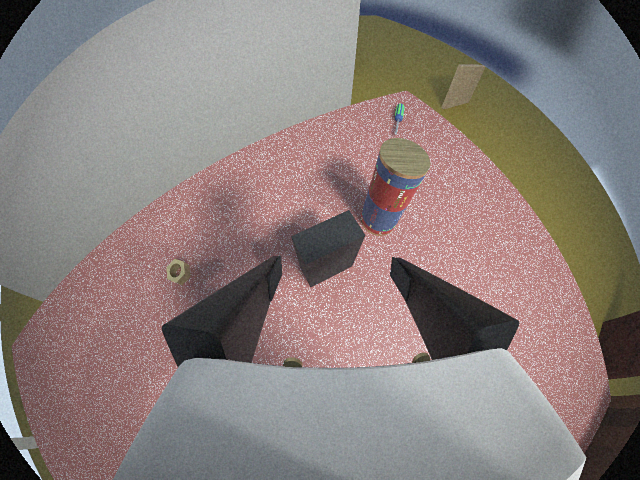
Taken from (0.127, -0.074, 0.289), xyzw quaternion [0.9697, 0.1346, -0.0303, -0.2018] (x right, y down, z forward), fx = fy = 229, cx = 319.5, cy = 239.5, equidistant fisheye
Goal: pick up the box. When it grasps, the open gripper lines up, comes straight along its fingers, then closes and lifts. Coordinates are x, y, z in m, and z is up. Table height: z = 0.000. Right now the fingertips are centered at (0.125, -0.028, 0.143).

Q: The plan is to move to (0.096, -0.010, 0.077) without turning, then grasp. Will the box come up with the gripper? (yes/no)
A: no
